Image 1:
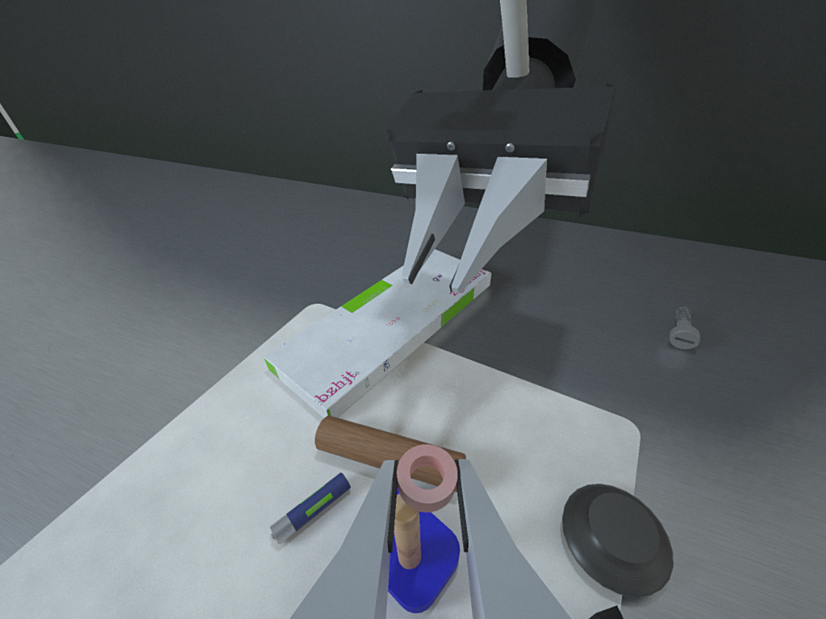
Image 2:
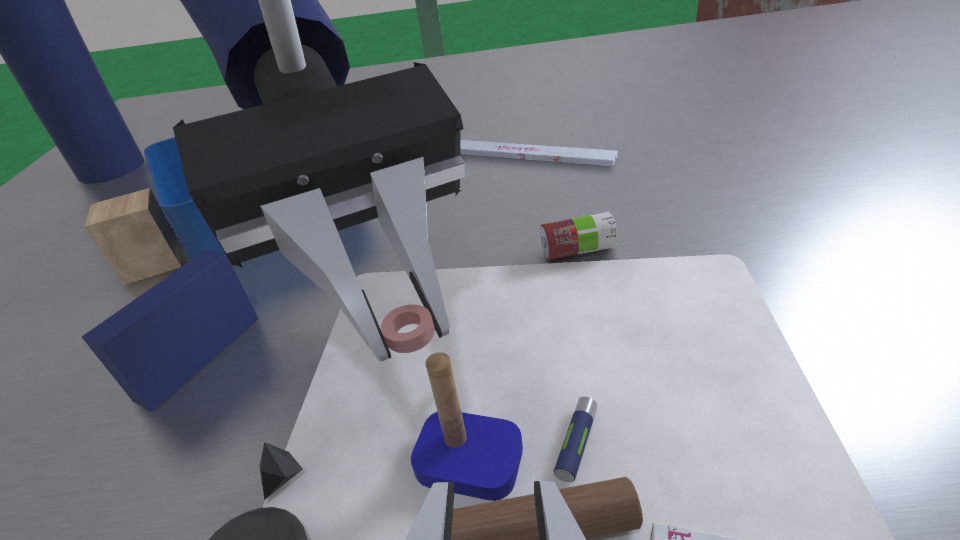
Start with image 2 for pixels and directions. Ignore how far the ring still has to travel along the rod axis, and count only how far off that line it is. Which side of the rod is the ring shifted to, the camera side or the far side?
The camera side, 1.4 mm.

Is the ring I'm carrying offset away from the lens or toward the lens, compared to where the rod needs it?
It's offset toward the lens.

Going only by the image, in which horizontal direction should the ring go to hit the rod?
Rightward

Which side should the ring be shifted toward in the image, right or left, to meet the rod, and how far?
Right, 8.4 mm

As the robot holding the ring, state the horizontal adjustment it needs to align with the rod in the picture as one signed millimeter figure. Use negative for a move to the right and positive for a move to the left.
-8.4 mm
